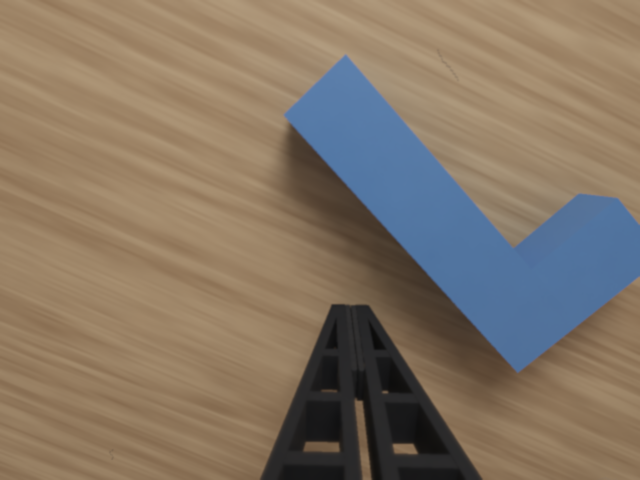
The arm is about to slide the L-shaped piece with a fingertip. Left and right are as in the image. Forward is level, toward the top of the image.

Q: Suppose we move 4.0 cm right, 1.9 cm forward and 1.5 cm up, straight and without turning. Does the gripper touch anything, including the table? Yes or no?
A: Yes
